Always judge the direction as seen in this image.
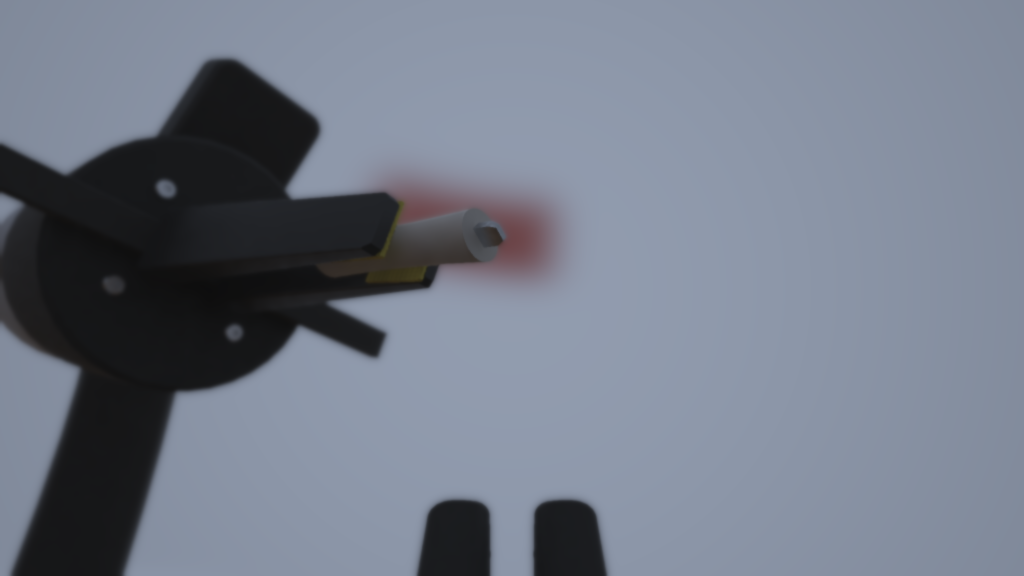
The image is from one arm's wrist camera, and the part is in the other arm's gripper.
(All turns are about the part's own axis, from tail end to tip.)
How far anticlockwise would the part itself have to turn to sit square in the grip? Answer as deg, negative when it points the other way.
25
